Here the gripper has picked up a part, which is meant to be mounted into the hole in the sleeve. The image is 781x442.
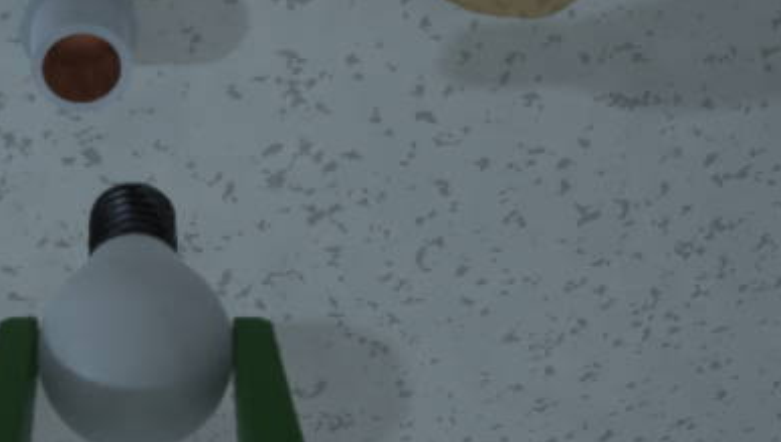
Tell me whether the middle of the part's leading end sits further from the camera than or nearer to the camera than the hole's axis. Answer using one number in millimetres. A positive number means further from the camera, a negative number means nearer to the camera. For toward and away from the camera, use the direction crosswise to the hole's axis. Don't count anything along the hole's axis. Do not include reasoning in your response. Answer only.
+8
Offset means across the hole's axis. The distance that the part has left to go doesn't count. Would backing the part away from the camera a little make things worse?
Yes
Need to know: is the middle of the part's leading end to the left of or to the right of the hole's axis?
right
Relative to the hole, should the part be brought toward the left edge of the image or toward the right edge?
It should be brought toward the left edge.
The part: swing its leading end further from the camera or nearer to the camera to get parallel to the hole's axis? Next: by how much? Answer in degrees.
1° nearer
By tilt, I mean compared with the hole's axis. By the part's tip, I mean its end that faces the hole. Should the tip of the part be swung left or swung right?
It should be swung left.
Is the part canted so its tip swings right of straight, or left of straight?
Right
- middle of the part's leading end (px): [132, 215]
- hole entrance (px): [81, 68]
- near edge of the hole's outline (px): [78, 33]
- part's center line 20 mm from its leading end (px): [134, 315]
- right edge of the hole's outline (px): [121, 65]
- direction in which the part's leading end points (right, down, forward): [-0.04, -0.49, 0.87]
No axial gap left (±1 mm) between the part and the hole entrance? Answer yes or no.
no
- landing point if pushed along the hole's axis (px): [119, 108]
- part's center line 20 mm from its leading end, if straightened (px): [144, 316]
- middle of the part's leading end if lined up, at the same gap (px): [88, 172]
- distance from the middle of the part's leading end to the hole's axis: 10 mm
